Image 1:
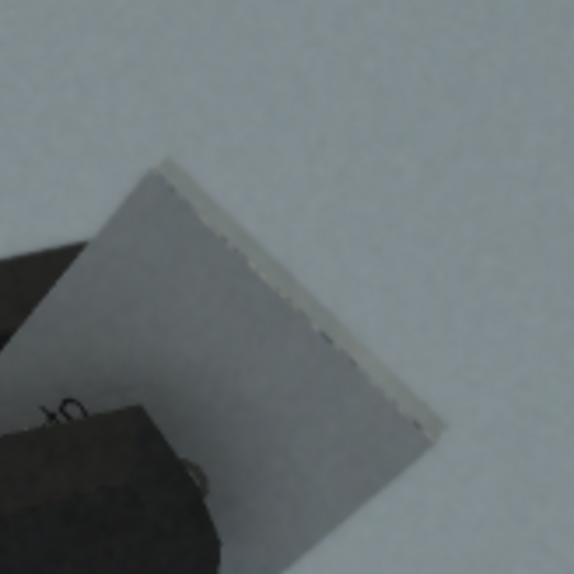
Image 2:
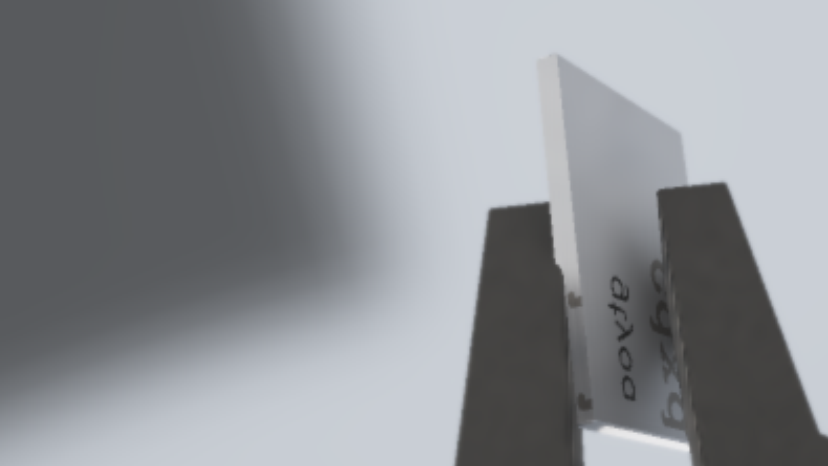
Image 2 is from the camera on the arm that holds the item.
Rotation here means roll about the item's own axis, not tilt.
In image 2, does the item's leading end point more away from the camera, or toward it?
away

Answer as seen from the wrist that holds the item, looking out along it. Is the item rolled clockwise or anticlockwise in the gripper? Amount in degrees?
anticlockwise, 28 degrees

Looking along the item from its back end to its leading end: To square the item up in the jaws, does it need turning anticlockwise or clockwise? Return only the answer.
clockwise

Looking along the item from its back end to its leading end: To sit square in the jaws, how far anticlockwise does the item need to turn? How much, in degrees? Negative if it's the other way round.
-28

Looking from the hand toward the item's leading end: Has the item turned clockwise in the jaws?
no
